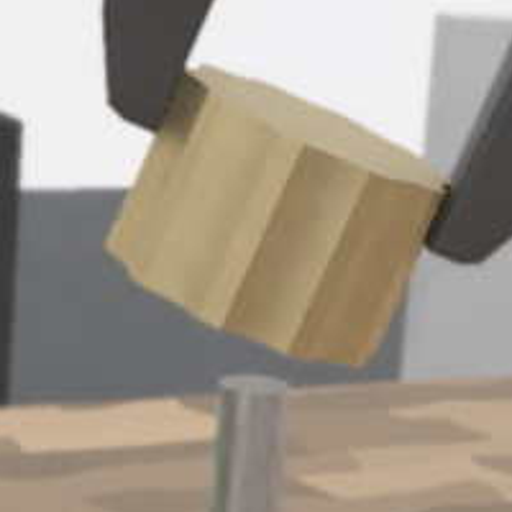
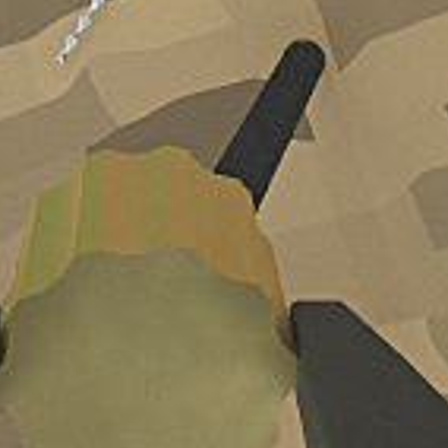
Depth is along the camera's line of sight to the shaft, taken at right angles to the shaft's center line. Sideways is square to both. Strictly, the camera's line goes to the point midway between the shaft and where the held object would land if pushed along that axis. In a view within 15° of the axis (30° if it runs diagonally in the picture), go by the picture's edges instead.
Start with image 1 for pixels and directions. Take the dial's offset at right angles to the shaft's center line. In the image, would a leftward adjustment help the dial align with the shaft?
No

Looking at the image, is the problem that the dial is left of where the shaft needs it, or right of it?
It's left of it.

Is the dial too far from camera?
Yes

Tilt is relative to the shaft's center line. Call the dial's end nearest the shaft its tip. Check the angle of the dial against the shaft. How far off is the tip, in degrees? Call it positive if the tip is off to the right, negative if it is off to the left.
-19°

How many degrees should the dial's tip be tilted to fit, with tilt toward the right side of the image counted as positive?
19°
